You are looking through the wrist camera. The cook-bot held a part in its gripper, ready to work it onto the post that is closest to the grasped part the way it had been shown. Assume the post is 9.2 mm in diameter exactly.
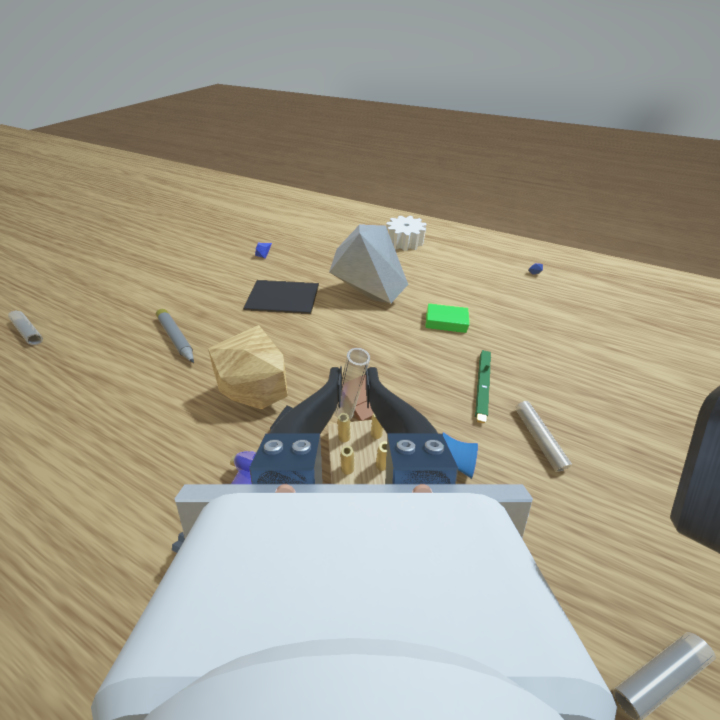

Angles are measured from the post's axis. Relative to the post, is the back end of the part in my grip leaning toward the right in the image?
Yes
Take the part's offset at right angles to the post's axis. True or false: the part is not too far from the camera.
True
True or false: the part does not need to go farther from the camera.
False
